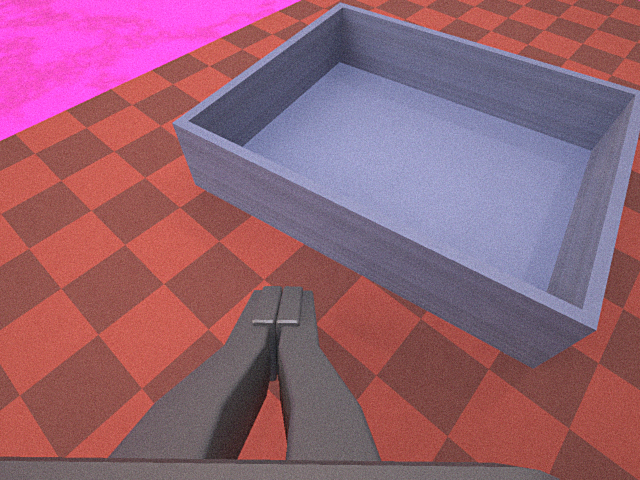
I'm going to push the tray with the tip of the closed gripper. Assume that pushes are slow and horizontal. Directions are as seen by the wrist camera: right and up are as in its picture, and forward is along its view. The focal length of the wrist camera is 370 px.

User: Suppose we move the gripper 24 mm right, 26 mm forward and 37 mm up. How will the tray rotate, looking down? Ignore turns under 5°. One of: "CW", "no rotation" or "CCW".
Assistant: no rotation

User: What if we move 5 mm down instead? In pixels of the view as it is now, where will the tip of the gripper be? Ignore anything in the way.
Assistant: [283, 328]

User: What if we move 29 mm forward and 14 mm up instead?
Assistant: [291, 261]

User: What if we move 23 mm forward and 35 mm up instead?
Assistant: [289, 204]

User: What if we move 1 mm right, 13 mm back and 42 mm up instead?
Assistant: [281, 163]

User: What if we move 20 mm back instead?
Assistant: [276, 328]

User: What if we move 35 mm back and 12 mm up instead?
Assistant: [266, 286]
